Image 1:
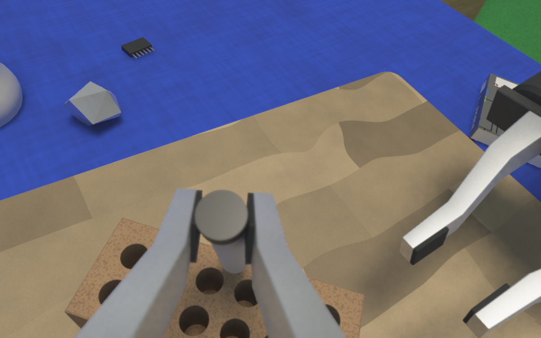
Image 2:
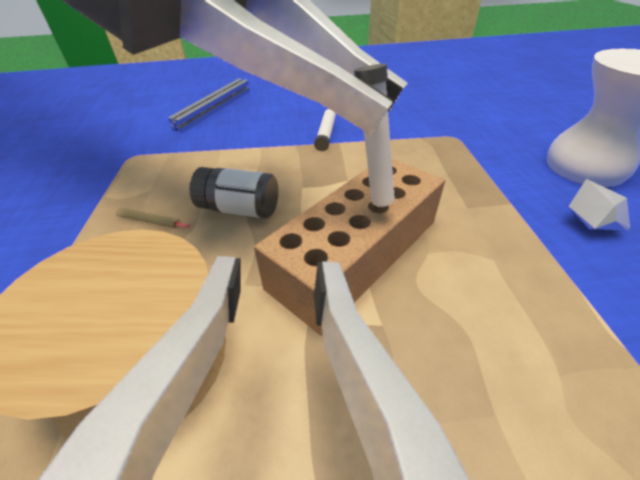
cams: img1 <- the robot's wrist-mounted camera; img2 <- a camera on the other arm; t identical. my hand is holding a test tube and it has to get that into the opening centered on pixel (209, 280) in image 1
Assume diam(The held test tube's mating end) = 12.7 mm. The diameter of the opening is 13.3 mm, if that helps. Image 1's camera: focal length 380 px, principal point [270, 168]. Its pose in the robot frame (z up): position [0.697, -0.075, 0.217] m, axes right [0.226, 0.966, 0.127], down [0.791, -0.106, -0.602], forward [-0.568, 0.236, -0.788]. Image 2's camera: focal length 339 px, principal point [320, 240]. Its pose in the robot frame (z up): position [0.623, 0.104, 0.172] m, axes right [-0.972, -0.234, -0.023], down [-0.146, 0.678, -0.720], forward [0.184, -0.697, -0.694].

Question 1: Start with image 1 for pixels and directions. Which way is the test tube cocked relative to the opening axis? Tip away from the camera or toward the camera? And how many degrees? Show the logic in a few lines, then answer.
If it were straight, the test tube would be seen about 24° from end-on
It's seen about 11° from end-on
Its top leans 24 - 11 = 13° toward the camera, so its tip points away from the camera
Answer: Away, 13 degrees

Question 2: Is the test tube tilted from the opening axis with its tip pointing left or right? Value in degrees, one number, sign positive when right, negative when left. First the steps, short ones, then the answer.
Tip at [235, 259]
50 mm back along its center line: [226, 231]
If it were straight, that would be at [242, 201]
The difference has a component of 14.4 px left
At about 2.9 px/mm, that's 14.4 / 2.9 = 5.0 mm
Its top leans asin(5.0 / 50) = 6° that way, so its tip points right
Answer: +6

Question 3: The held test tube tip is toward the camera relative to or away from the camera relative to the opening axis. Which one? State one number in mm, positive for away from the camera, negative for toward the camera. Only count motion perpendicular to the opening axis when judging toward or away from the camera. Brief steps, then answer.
Image 1: tip at [235, 259], opening at [209, 280]
Image 2: tip at [383, 201], opening at [378, 206]
Let g be the gap along the axis, d the offset away from image 1's camera, and s the offset to the right in image 1
s ≈ 11.0 mm
In image 1 it looks 8.7 mm out along the axis: 0.36 g + 0.93 d - 0.08 s = 8.7
In image 2 it looks 3.0 mm out along the axis: 0.79 g - 0.16 d - 0.59 s = 3.0
Solving: g = 13.1 mm, d = 5.2 mm
Answer: +5.2
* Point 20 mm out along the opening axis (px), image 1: [209, 263]
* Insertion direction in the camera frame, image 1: [-0.13, 0.60, 0.79]
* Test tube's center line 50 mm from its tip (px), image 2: [374, 111]
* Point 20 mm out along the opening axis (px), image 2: [381, 179]
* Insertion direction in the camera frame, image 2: [0.02, 0.72, 0.69]
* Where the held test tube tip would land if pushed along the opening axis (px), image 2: [380, 219]
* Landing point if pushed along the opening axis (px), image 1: [233, 270]

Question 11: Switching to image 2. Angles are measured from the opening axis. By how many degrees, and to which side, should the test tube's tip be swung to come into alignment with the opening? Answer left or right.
11 degrees, left

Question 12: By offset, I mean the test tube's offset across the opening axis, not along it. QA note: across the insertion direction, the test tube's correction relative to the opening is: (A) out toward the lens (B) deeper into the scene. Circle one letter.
B

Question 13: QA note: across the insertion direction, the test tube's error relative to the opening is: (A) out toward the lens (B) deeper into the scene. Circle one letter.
A
